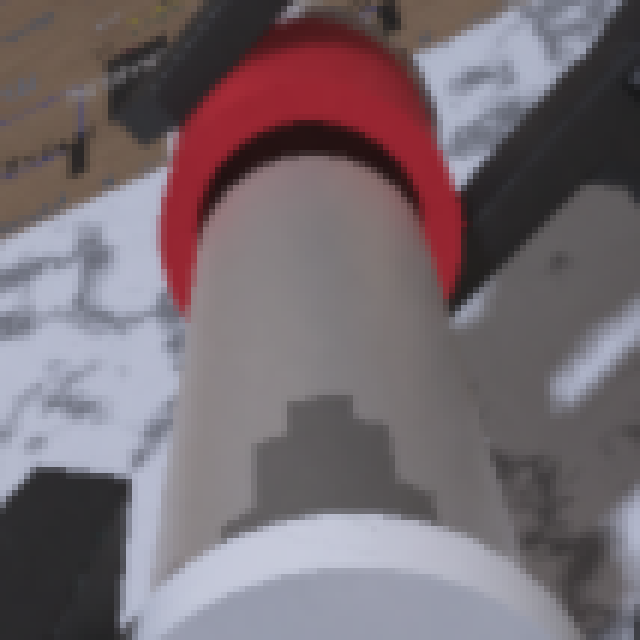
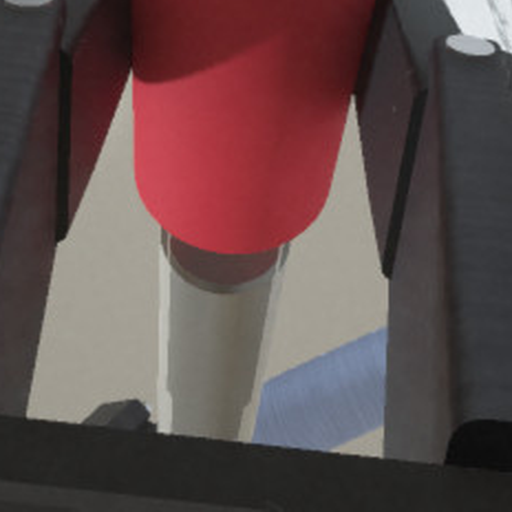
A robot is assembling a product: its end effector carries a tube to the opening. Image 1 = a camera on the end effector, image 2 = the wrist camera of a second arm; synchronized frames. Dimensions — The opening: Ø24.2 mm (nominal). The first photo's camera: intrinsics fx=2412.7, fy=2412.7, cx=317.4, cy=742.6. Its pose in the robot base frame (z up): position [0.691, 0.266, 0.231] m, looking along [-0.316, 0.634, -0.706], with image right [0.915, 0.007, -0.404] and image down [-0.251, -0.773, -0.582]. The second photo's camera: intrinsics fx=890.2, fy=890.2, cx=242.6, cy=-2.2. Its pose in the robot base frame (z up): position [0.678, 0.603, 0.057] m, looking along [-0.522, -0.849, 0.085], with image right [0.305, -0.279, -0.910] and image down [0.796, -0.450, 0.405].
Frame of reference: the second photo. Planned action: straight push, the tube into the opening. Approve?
Yes. It's lined up and straight, so guide it straight in.
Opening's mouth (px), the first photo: (310,237)
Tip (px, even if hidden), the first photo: (313,273)
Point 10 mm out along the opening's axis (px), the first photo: (311,255)
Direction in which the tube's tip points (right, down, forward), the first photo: [-0.02, -0.39, 0.92]
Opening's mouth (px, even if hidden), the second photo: (233,166)
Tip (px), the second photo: (226,231)
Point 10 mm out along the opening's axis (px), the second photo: (229,201)
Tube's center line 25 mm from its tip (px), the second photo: (218,302)
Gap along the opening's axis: 0.0189 m
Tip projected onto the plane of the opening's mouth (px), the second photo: (233,166)
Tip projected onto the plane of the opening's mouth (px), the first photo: (311,236)
